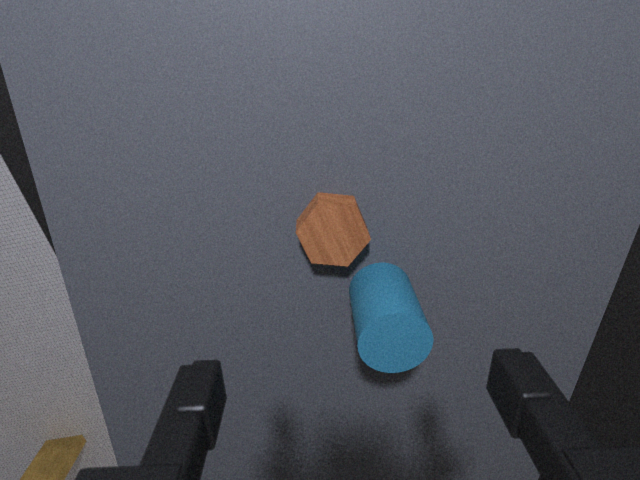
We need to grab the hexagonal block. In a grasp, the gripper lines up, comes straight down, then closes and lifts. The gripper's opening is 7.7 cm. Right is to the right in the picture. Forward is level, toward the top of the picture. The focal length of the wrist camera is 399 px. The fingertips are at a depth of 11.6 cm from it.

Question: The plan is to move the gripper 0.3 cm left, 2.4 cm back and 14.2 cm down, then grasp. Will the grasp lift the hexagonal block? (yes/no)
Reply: yes

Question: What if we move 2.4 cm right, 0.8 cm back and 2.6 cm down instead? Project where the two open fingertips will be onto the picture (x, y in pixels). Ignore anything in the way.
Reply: (307, 341) and (521, 332)

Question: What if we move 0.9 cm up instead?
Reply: (217, 403) and (501, 392)

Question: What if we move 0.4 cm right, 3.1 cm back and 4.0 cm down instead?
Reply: (260, 363) and (446, 356)

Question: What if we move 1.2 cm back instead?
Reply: (228, 408) and (481, 399)
